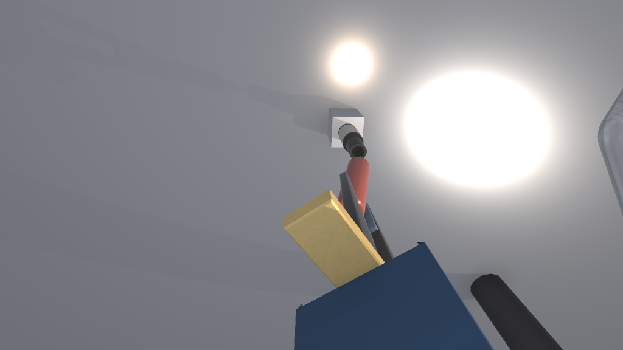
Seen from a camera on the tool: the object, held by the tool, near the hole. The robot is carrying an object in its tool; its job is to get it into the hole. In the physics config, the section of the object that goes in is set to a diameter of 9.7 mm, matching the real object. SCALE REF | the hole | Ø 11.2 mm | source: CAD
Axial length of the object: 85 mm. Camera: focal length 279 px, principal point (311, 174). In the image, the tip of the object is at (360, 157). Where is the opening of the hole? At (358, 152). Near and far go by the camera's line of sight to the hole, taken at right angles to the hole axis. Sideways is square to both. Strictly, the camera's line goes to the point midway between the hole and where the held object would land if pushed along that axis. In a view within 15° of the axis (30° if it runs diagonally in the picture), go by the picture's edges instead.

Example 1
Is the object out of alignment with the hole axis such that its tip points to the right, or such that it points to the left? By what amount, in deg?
13 degrees right

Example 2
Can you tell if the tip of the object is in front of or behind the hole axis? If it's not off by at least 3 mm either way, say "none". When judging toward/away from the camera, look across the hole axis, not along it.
none
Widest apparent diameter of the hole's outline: 13 px
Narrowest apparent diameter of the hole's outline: 12 px
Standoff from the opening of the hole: 9.7 mm
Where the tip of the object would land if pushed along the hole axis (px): (358, 153)
